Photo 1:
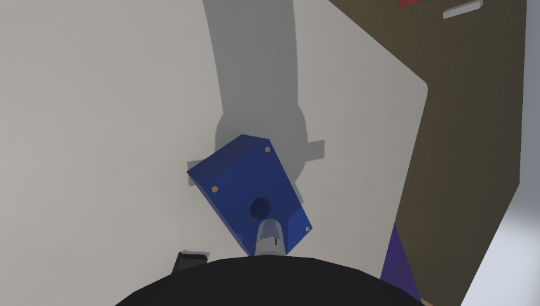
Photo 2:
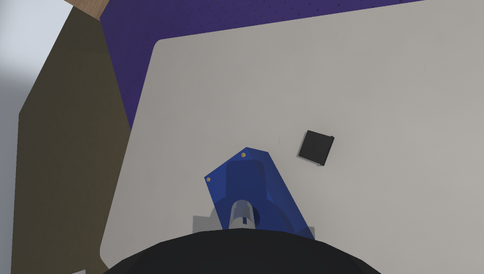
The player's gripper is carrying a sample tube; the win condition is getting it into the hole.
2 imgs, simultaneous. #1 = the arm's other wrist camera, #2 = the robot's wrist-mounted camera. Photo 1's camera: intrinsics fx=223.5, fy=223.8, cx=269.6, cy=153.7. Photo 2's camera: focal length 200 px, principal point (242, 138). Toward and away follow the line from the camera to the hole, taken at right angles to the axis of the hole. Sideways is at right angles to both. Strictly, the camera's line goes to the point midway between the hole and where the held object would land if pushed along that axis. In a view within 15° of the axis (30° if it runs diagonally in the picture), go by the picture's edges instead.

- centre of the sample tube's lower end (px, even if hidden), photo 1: (270, 229)
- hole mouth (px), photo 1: (260, 208)
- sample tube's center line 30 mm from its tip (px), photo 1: (270, 247)
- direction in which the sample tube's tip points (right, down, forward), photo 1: [0.00, 0.00, 1.00]
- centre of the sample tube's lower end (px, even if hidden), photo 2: (242, 209)
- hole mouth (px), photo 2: (250, 217)
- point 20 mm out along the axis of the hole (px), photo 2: (237, 221)
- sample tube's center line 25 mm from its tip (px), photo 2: (242, 223)
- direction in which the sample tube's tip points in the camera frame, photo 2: [0.00, 0.00, 1.00]
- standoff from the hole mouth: 17.1 mm
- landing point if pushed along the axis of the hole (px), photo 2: (252, 206)
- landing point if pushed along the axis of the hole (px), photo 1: (258, 220)
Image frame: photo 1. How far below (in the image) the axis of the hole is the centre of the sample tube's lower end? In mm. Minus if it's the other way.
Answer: 8.0
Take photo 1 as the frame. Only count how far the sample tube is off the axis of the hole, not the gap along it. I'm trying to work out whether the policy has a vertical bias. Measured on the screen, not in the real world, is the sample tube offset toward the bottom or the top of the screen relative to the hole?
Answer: Bottom
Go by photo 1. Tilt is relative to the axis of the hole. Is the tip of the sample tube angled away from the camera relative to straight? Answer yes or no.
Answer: yes
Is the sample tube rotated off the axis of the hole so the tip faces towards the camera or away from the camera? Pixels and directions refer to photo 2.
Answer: away
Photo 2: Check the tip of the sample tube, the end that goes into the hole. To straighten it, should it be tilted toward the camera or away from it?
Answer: Toward the camera
